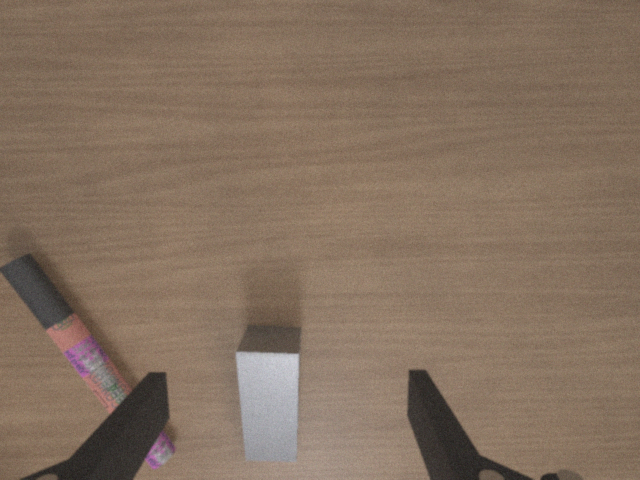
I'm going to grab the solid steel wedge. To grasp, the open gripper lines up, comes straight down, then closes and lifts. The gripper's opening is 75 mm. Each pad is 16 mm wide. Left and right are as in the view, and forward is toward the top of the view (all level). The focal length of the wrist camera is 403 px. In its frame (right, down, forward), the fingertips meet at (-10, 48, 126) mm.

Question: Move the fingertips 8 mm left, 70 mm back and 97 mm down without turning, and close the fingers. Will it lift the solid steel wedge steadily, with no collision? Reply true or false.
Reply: true

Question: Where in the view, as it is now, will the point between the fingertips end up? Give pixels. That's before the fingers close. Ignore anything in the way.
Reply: (288, 411)

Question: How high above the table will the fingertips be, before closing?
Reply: 10 mm
